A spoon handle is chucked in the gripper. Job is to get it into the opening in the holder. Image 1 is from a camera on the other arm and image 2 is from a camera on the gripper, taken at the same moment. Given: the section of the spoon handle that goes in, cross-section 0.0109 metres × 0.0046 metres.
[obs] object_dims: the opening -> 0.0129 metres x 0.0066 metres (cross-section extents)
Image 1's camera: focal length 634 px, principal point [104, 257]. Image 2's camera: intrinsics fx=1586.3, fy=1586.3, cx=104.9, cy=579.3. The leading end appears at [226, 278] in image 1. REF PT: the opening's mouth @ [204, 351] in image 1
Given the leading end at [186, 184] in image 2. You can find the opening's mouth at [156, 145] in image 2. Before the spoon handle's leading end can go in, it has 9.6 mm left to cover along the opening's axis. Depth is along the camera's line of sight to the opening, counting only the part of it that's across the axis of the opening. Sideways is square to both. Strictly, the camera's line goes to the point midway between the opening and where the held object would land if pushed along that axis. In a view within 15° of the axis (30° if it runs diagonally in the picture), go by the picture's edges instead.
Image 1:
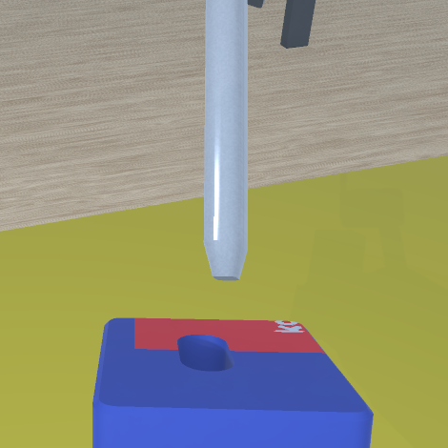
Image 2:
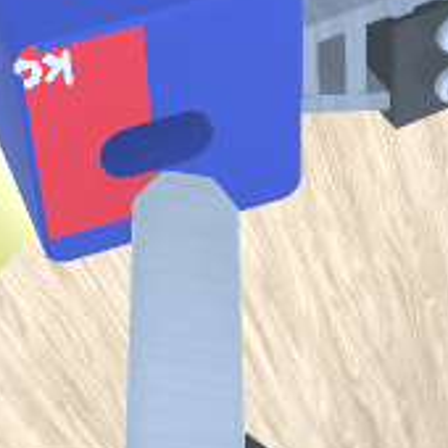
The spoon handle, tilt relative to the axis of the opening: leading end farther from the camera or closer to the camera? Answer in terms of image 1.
closer
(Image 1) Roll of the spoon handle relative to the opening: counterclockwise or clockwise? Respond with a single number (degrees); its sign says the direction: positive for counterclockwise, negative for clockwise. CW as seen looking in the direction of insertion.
-16
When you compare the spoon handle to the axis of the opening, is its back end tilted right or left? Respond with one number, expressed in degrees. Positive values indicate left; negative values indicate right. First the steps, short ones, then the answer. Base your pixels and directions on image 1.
Leading end at [226, 278]
30 mm back along its center line: [227, 45]
If it were straight, that would be at [238, 20]
The difference has a component of 9.7 px left
At about 8.46 px/mm, that's 9.7 / 8.46 = 1.1 mm
Its back end leans asin(1.1 / 30) = 2° that way, so its leading end points right
So: 2
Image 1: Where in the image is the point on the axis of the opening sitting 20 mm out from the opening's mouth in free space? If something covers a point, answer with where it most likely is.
[211, 193]
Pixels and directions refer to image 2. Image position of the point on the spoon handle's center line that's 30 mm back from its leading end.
[185, 405]
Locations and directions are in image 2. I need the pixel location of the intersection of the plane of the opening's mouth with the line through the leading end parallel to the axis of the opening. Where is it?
[156, 127]
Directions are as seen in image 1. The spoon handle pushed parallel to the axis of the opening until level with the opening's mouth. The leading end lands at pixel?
[222, 352]
